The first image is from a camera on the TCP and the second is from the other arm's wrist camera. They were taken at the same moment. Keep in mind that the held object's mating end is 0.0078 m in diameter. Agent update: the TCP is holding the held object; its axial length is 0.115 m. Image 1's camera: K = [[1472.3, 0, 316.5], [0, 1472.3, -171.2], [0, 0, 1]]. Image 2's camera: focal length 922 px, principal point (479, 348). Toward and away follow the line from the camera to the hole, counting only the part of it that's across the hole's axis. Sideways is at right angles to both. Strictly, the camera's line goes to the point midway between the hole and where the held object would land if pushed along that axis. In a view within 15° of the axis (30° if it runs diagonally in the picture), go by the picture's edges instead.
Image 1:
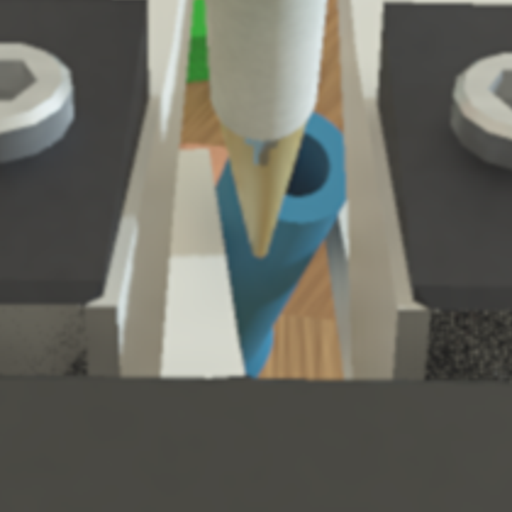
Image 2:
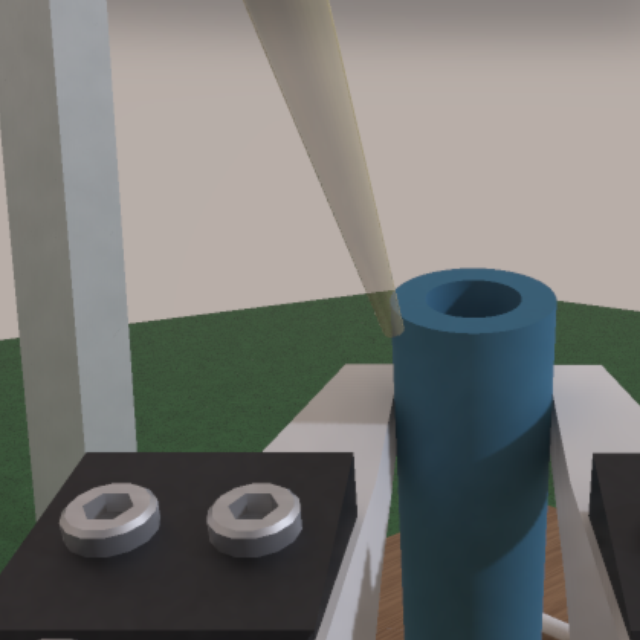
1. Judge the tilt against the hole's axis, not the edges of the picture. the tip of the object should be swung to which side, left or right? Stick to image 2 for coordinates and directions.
left
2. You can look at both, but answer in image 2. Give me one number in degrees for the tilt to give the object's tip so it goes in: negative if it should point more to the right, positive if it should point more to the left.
+13°
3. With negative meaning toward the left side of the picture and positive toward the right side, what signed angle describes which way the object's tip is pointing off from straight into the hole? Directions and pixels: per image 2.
+13°
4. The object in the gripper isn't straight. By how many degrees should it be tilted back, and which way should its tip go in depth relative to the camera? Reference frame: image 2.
6°, tip toward the camera
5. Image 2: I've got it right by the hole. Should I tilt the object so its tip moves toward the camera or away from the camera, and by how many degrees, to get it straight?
Tip toward the camera, 6°
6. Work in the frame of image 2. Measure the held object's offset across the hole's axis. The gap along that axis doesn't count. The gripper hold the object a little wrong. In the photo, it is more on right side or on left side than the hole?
Left side
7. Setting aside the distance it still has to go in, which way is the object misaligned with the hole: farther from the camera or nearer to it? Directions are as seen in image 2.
Nearer
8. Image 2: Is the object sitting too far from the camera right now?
No
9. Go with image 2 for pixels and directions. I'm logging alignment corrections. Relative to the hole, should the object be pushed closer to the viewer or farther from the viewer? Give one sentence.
It should be pushed farther from the viewer.
